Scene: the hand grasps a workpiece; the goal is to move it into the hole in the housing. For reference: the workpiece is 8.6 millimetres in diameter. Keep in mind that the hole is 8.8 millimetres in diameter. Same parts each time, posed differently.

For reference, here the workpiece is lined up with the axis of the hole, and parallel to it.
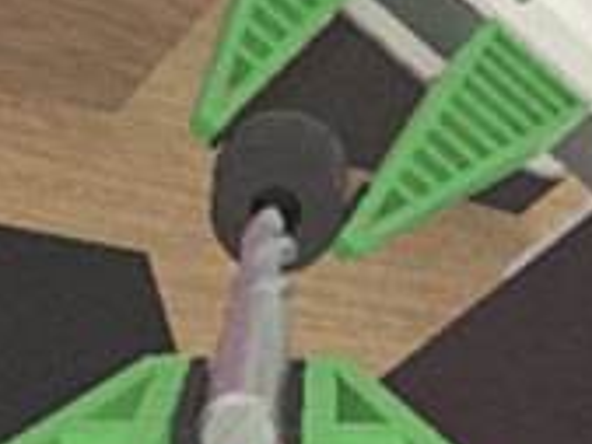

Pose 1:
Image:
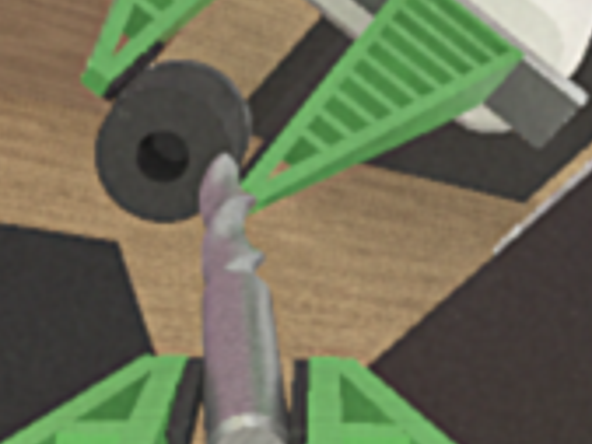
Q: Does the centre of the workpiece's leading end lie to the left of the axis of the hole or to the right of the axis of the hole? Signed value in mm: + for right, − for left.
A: 11

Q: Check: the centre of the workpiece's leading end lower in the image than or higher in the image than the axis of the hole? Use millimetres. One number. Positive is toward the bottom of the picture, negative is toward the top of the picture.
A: 2

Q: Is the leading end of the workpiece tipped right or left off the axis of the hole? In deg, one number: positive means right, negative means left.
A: -6
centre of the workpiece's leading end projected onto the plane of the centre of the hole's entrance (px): (231, 166)
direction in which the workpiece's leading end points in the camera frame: [-0.08, -0.35, 0.93]

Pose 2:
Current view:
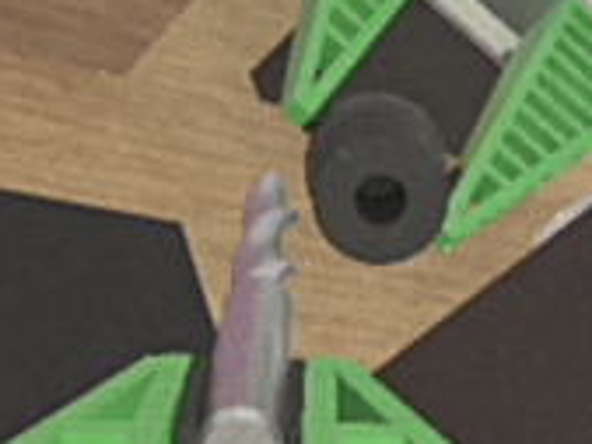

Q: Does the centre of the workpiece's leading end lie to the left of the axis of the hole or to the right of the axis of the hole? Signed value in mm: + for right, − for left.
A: -17

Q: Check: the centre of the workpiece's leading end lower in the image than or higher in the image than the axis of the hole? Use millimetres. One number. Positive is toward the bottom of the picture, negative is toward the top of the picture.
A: -3

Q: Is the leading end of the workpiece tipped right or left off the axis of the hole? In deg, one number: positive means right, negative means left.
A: 0
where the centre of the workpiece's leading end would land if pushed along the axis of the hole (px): (274, 182)
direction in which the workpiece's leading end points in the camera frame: [0.02, -0.31, 0.95]

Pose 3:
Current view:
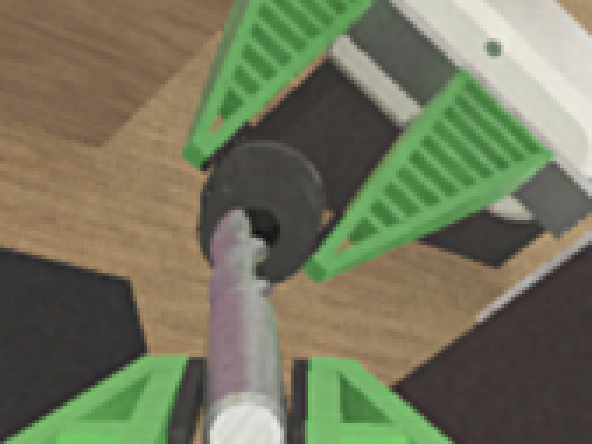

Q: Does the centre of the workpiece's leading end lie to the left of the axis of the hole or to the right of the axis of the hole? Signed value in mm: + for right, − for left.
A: -1

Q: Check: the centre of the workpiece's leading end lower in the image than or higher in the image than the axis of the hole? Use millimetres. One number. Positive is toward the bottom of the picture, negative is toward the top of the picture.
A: -7

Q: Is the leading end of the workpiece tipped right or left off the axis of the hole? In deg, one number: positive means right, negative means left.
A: -4
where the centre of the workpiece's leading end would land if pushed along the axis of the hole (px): (251, 191)
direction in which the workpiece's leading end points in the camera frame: [-0.06, -0.21, 0.98]

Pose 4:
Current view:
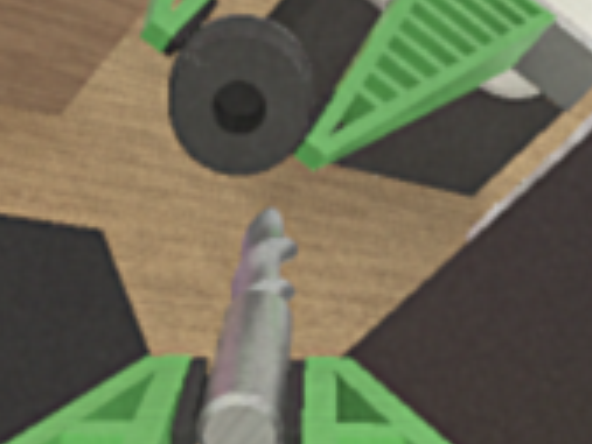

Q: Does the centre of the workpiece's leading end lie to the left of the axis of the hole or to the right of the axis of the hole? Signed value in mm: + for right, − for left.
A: 5

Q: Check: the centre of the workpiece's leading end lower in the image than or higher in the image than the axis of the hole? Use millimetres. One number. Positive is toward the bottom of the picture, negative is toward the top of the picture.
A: 19

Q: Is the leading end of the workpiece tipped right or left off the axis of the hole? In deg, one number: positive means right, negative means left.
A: 3
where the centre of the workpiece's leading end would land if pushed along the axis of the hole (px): (271, 222)
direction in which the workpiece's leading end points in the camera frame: [0.02, -0.22, 0.98]
